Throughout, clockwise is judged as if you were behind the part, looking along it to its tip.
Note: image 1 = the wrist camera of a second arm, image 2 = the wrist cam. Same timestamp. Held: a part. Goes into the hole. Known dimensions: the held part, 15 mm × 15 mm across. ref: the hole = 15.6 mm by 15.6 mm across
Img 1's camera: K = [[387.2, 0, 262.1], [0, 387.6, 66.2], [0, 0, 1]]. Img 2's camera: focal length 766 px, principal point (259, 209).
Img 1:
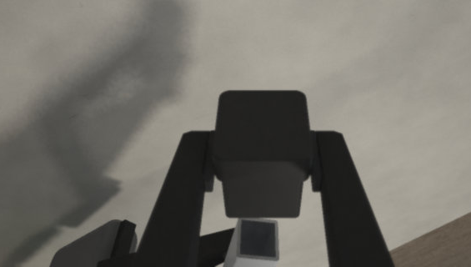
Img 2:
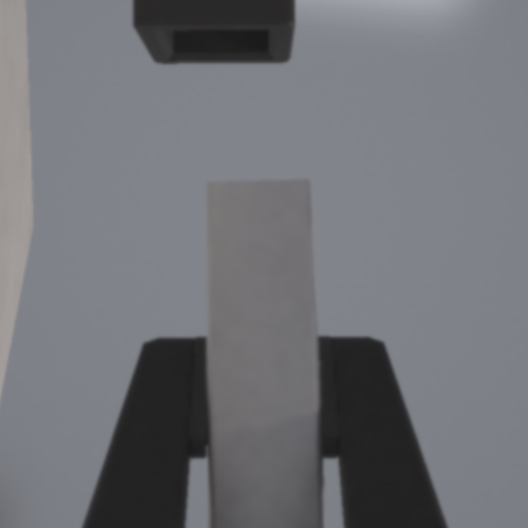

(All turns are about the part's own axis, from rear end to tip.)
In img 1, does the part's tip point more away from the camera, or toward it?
toward
